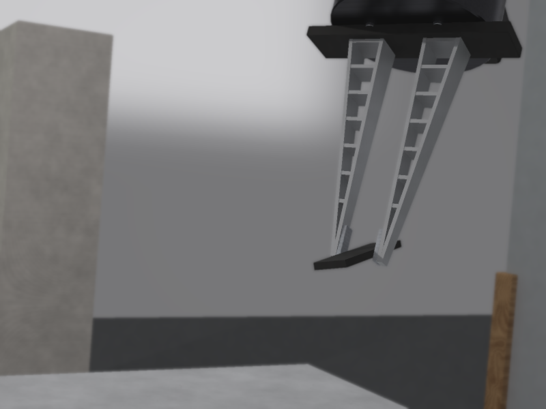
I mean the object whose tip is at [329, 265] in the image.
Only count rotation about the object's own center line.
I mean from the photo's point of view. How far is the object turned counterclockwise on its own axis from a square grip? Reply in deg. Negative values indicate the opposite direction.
+12
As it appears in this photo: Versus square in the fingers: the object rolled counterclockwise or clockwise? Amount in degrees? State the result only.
12 degrees counterclockwise
